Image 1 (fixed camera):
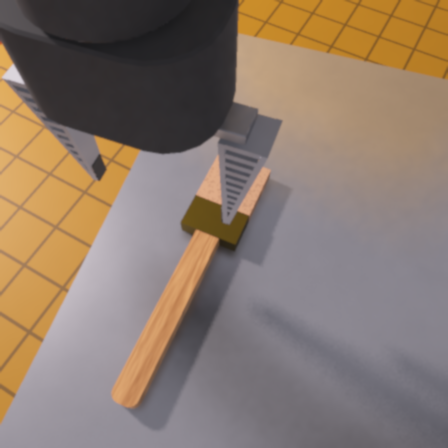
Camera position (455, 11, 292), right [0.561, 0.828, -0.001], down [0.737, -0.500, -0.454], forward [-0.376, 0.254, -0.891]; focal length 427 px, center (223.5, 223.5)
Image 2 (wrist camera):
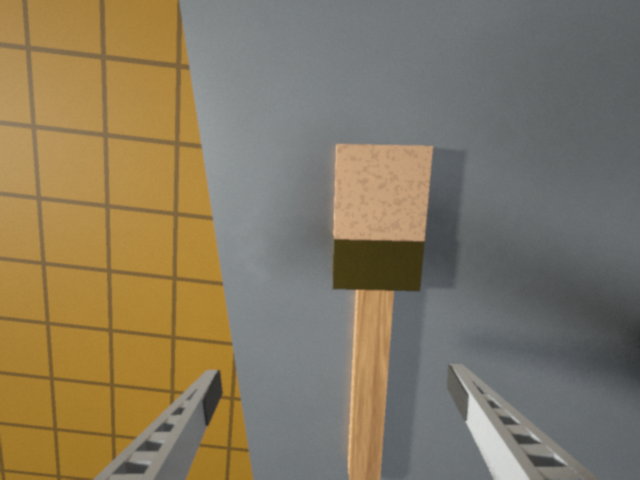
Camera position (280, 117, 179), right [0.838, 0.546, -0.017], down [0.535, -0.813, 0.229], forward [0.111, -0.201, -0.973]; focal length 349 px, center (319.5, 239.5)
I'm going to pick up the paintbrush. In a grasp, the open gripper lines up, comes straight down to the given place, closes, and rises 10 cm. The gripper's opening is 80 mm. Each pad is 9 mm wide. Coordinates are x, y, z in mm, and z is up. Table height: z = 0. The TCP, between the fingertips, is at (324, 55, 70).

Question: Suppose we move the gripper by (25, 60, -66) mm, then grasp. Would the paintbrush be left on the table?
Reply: Yes

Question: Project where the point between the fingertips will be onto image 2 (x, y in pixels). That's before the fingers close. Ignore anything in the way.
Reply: (436, 237)

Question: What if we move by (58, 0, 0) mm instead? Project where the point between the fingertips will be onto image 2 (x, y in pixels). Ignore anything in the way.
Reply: (463, 455)

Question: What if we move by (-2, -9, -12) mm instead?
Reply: (316, 373)

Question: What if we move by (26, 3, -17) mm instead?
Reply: (388, 379)
